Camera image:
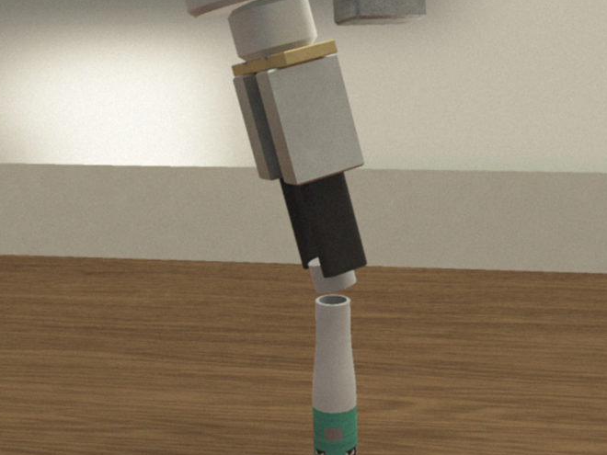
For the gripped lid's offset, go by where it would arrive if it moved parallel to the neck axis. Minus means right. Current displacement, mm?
-2 mm
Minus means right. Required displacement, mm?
2 mm
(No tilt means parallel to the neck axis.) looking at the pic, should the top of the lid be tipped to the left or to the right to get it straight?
right
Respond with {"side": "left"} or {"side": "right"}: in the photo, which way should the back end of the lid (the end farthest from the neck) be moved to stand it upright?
{"side": "right"}
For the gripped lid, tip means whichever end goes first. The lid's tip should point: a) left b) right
a
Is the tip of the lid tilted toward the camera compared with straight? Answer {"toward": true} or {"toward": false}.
{"toward": true}
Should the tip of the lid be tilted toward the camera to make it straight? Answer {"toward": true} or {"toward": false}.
{"toward": false}
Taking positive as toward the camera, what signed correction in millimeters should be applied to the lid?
+4 mm
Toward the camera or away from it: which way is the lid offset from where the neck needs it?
Away
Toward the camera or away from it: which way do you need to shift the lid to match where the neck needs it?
Toward
